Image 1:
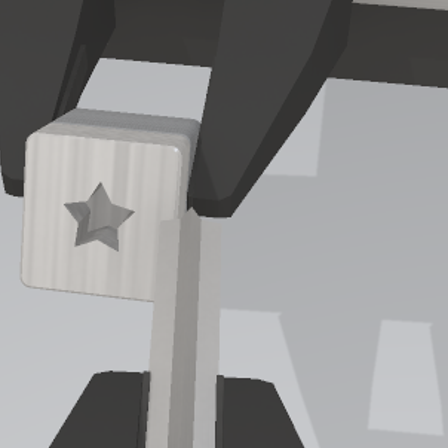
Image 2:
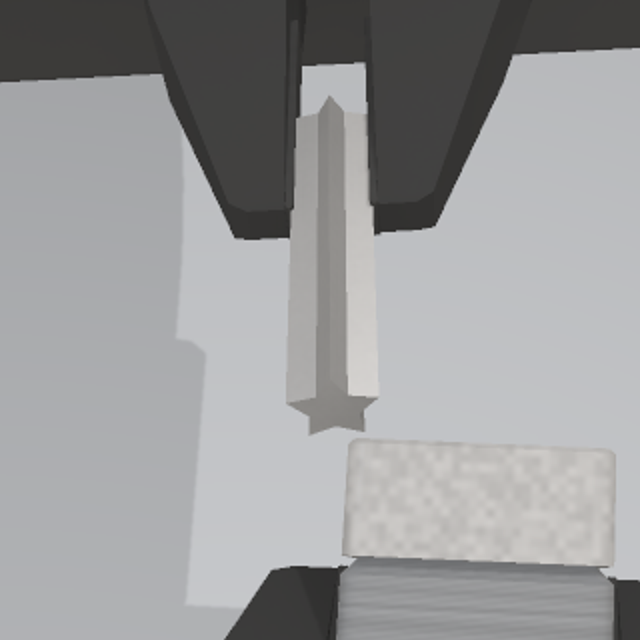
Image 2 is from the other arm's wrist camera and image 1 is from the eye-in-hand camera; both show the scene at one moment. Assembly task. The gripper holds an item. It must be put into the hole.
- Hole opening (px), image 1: [98, 219]
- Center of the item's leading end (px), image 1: [190, 229]
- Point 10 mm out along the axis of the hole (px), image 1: [81, 238]
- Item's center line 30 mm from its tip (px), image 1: [180, 430]
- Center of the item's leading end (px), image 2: [333, 409]
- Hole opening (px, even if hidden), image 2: [481, 454]
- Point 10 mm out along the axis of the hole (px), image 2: [486, 339]
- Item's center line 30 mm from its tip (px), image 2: [332, 175]
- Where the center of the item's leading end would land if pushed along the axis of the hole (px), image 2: [331, 447]
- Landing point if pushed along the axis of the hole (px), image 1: [193, 223]

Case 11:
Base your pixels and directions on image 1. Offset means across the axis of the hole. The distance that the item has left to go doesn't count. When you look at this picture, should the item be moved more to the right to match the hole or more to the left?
left

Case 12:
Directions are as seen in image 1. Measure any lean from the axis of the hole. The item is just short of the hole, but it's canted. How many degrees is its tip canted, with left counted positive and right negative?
+4°

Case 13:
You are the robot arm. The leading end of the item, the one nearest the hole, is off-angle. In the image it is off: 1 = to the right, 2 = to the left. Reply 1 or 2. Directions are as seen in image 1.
2

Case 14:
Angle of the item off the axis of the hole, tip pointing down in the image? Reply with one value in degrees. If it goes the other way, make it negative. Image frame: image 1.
-32

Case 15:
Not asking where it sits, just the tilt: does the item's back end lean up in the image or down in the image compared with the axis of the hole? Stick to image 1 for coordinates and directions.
Down
